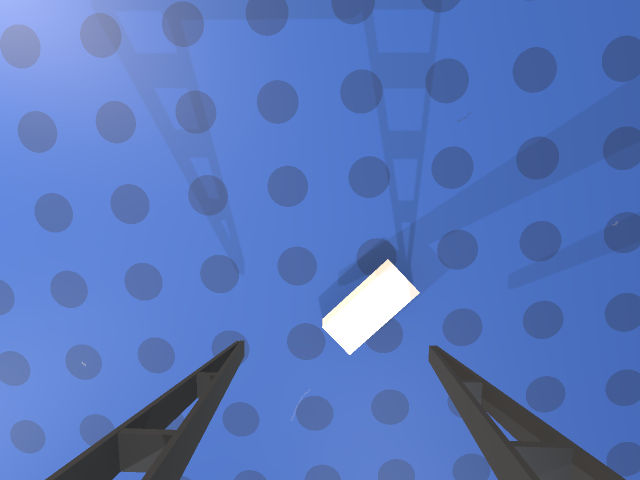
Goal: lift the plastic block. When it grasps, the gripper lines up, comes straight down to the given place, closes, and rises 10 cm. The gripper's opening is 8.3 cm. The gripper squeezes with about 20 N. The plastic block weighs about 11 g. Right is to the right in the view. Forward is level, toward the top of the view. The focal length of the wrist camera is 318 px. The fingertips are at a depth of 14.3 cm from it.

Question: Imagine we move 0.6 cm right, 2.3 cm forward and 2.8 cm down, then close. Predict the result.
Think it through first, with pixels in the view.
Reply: Open fingertips: (269, 283) and (426, 286)
Their height above the table: 0.3 cm
Way in: clear.
The fingers overlap it by 0.9 cm from their tips.
Width at the pads: 2.6 cm
Once gripped, the pads press on it about 10° from head-on.
Weight: about 11 g
Center of mass: (369, 306), 1.4 cm horizontally from the middle of where it's gripped
The pads can hold that.
Answer: It's held firmly, and lifts cleanly.

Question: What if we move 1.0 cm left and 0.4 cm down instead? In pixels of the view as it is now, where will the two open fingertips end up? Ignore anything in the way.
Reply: (225, 344) and (404, 348)

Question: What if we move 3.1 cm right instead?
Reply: (311, 349) and (498, 354)
